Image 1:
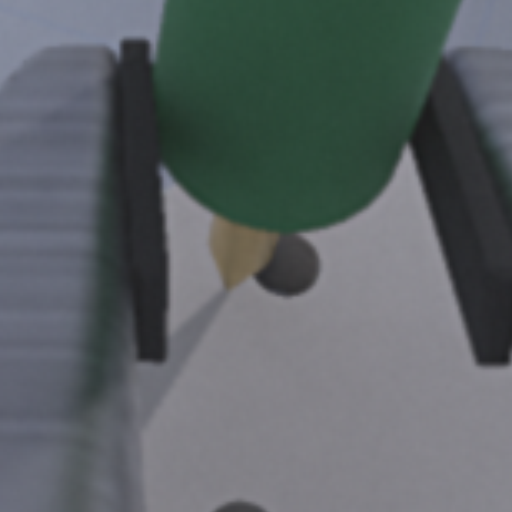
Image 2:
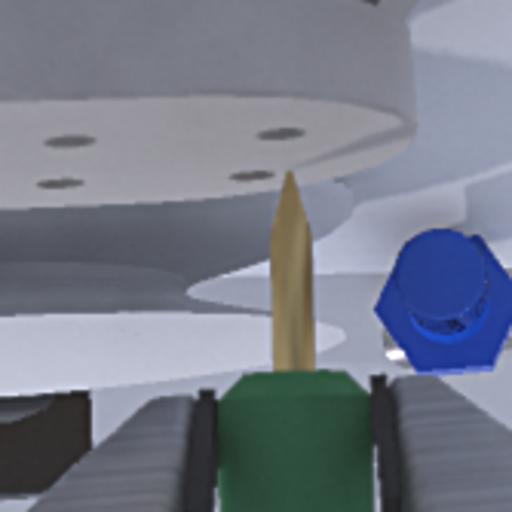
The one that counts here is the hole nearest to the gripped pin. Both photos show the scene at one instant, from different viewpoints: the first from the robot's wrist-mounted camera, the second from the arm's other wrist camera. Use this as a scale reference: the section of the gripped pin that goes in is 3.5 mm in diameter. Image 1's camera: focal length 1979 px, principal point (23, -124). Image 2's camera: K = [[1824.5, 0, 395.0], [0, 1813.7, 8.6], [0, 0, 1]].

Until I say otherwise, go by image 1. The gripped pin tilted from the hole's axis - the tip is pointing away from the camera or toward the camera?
toward
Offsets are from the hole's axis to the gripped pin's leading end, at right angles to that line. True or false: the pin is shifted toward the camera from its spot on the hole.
True
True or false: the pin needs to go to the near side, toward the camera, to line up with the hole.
False
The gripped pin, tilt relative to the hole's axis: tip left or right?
left
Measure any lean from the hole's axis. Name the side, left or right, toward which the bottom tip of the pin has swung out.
left
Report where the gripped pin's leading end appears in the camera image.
(229, 286)
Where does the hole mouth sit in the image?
(285, 263)
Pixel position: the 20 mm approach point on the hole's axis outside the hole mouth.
(327, 83)
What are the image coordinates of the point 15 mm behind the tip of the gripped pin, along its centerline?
(266, 149)
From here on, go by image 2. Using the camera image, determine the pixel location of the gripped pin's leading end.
(289, 171)
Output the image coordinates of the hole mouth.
(251, 176)
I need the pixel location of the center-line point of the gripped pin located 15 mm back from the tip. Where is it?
(294, 359)
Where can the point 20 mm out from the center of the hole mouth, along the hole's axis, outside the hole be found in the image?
(267, 425)
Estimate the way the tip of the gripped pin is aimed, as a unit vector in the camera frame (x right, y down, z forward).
[-0.04, -0.97, 0.24]
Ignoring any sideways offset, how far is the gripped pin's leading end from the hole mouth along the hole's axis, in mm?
0 mm
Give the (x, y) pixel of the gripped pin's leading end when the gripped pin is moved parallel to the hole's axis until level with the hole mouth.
(289, 169)
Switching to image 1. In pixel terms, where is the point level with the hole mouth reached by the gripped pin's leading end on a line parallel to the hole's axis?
(228, 288)
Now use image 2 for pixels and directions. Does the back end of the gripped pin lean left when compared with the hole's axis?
yes
